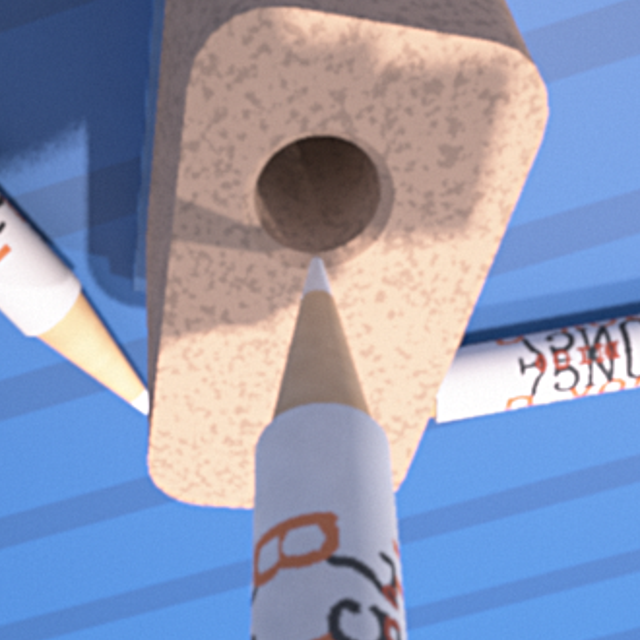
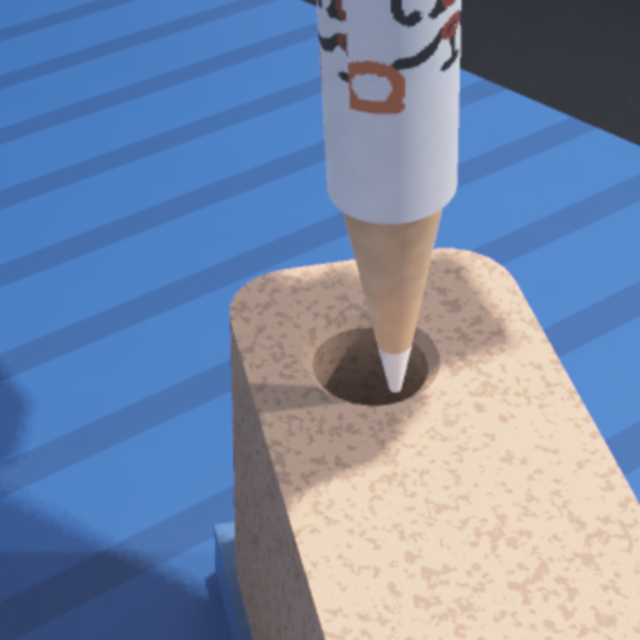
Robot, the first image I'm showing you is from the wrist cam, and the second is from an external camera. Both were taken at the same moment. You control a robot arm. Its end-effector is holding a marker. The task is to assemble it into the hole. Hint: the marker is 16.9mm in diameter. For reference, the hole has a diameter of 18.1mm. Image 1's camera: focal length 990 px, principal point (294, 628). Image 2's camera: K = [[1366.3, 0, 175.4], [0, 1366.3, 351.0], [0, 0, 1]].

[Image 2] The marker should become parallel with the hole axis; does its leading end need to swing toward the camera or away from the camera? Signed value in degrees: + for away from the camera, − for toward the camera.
-2
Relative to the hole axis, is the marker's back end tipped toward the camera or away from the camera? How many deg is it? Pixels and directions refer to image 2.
2 degrees toward
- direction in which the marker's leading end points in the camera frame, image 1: [-0.01, -0.82, 0.57]
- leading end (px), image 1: (316, 262)
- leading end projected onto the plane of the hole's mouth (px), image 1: (315, 257)
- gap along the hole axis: 1.1 mm
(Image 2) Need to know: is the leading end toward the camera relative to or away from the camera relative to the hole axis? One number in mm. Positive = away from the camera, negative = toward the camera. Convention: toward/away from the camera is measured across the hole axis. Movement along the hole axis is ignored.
-7.6
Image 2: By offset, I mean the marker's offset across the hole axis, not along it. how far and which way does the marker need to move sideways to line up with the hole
4.0 mm left
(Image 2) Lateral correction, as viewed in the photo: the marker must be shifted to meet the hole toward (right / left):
Left
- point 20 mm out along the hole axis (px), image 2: (378, 257)
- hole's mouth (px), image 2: (371, 357)
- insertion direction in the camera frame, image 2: [0.04, 0.74, 0.67]
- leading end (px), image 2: (395, 388)
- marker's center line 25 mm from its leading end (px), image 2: (393, 262)
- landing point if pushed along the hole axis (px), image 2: (394, 393)
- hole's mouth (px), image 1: (318, 203)
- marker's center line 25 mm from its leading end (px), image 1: (319, 378)
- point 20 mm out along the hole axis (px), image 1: (334, 293)
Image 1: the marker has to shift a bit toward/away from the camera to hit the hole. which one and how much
toward, 8.4 mm
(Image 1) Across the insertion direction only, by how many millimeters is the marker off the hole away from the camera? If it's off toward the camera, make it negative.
+8.4 mm
